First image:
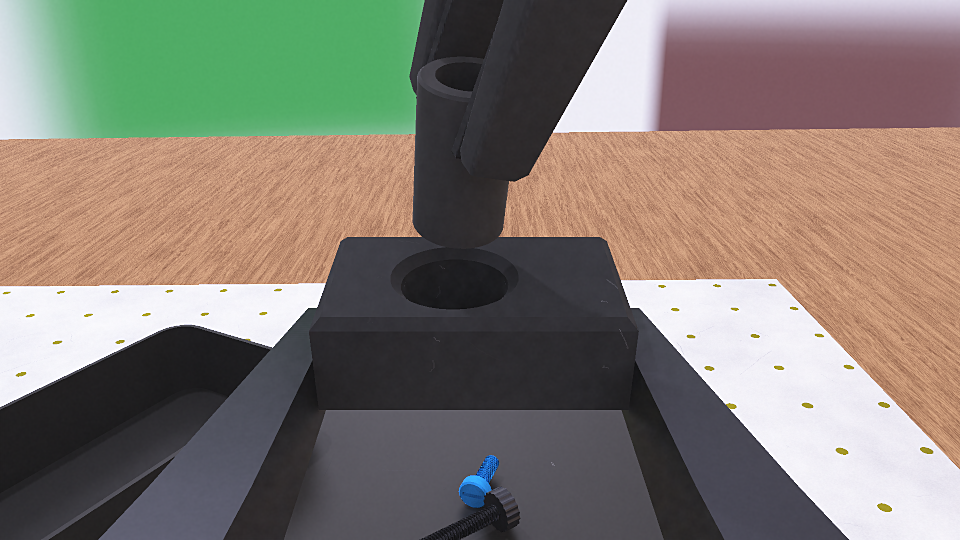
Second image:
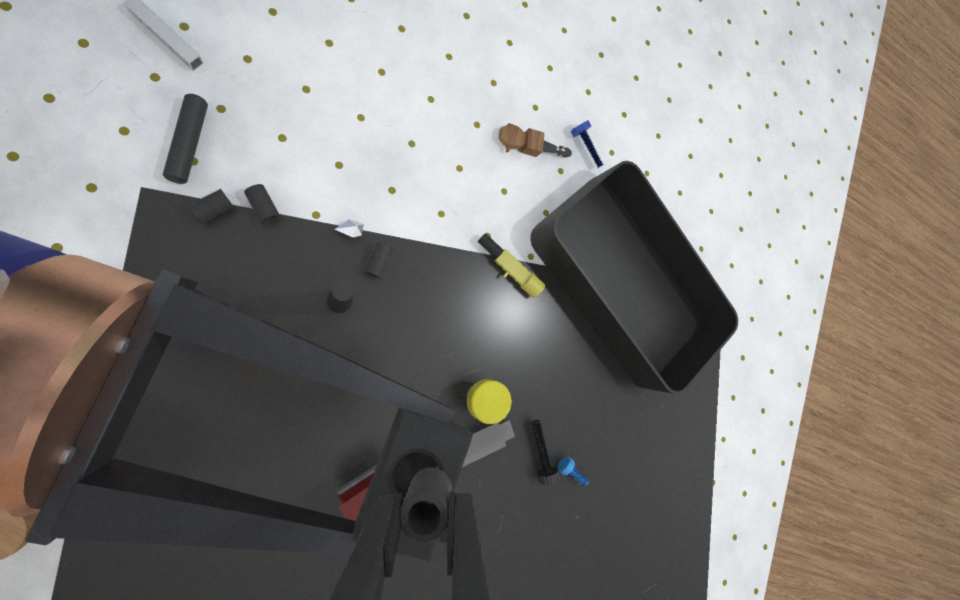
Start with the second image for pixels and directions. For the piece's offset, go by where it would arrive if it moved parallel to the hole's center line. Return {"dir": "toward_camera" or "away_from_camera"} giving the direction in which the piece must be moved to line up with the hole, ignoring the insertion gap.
{"dir": "toward_camera"}
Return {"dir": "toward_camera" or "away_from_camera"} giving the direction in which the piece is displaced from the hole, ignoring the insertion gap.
{"dir": "away_from_camera"}
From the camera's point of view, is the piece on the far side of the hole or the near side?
The far side
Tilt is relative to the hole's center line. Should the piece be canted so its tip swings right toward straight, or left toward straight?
Left
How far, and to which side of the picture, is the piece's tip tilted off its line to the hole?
10° to the right
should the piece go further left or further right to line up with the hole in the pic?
further left
